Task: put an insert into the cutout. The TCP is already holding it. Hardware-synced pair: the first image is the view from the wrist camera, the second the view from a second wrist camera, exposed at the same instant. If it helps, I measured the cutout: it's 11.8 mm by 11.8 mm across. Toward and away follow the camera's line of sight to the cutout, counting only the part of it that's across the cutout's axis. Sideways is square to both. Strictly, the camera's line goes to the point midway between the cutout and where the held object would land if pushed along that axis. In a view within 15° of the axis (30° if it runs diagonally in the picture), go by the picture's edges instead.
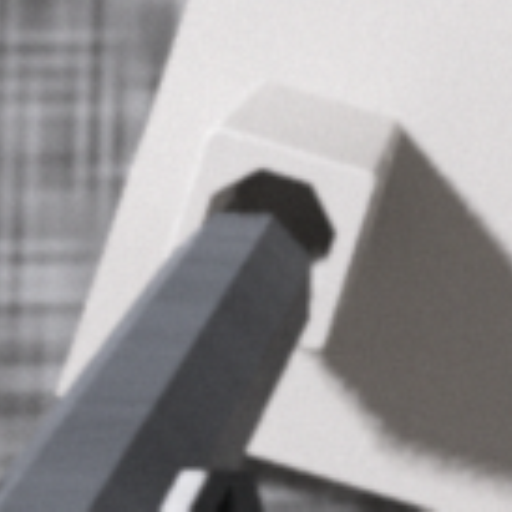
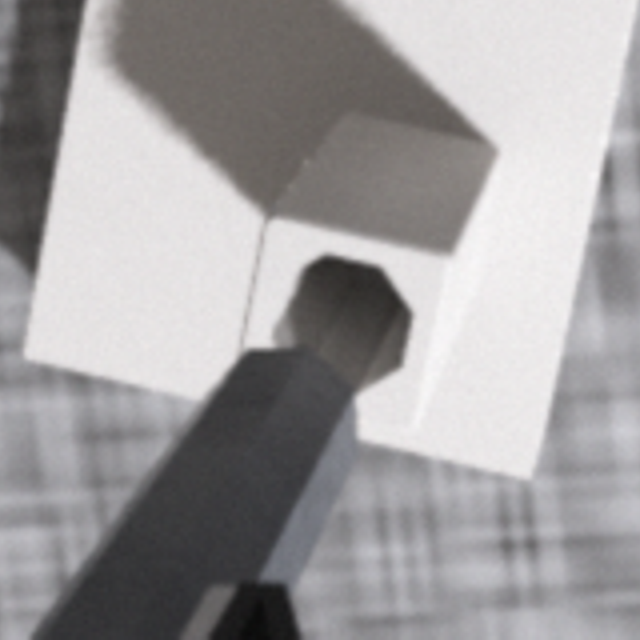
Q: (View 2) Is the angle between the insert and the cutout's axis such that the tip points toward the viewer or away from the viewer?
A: Away

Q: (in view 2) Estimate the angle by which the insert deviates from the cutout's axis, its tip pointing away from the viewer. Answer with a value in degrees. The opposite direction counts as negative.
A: 6.9

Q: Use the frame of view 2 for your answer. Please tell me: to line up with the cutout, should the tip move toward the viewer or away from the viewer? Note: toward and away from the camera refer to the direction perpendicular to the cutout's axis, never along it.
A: Toward

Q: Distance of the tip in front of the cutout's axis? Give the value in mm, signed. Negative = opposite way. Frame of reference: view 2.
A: -1
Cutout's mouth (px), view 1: (265, 239)
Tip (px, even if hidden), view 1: (242, 283)
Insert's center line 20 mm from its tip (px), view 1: (168, 403)
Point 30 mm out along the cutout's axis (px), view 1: (192, 357)
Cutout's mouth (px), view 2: (340, 324)
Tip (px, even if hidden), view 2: (283, 421)
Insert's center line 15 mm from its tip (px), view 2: (226, 516)
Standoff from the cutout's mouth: 14 mm
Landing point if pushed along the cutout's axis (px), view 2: (334, 330)
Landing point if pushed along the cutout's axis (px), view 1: (272, 234)
